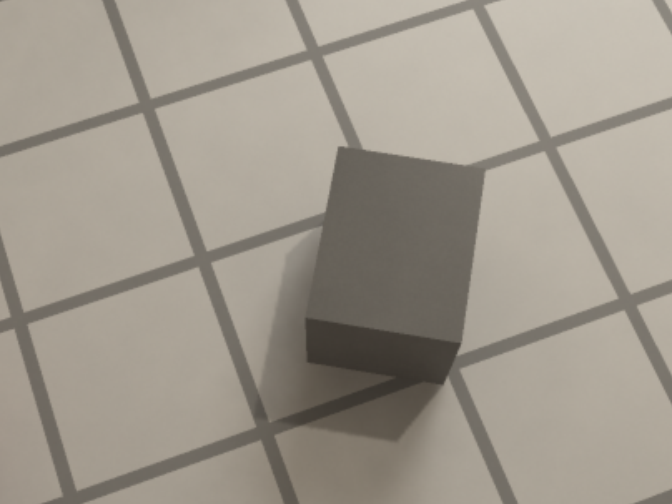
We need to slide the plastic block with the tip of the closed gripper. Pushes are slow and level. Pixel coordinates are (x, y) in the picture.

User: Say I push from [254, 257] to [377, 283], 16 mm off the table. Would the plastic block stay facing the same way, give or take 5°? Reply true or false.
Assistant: false
